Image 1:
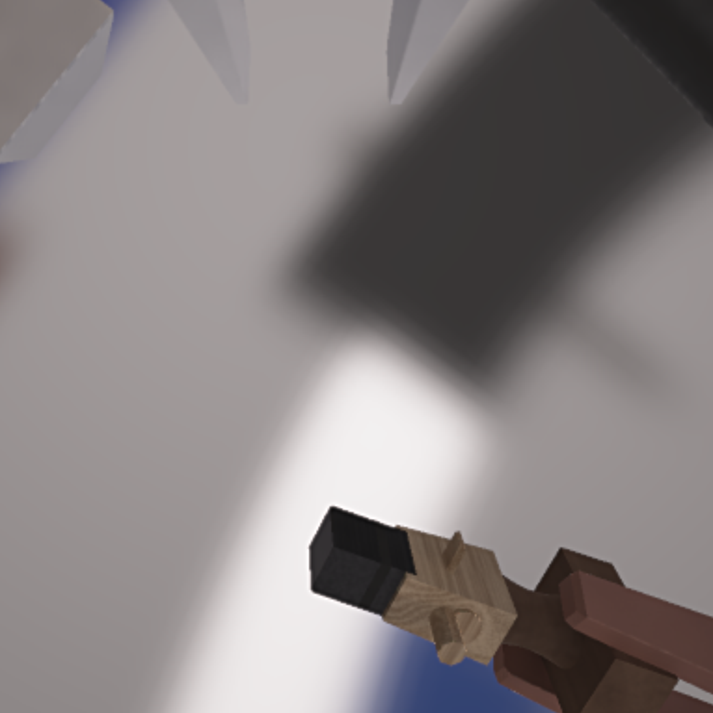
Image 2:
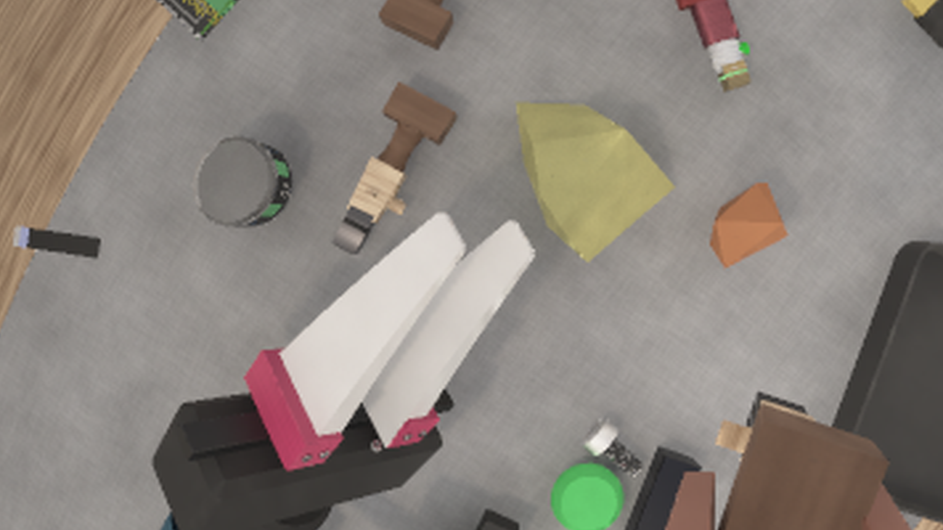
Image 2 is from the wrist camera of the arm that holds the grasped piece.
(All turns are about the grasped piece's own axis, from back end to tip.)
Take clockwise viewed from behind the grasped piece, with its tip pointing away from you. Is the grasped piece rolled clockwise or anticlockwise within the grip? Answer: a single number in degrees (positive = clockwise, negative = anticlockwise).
18
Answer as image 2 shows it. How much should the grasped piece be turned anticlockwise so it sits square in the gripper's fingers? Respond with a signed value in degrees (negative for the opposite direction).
18
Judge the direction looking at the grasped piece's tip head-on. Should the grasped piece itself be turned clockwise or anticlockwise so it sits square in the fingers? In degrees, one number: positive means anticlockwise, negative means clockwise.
-18
